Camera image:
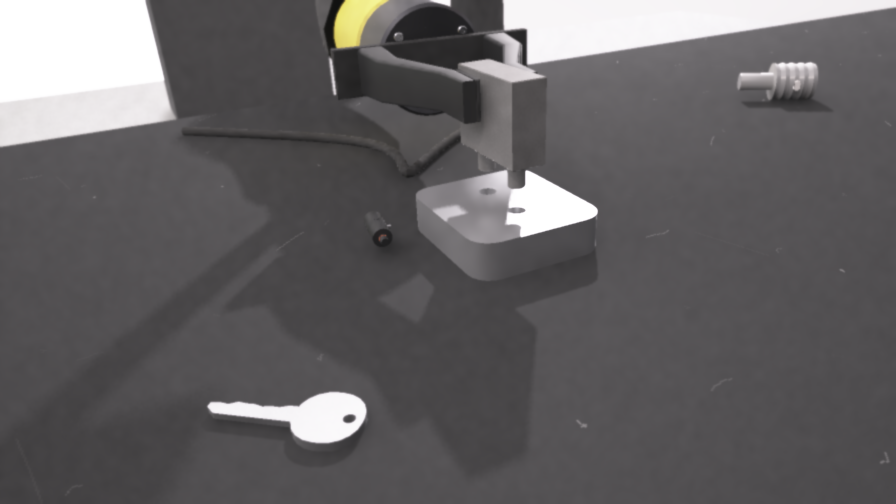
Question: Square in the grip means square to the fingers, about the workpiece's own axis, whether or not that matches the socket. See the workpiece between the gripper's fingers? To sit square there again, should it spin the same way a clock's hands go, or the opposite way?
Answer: It should spin the same way as a clock's hands, by 6°.

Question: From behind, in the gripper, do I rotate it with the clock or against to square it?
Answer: with

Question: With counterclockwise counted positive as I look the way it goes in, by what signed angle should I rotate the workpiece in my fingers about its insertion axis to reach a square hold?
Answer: -6°
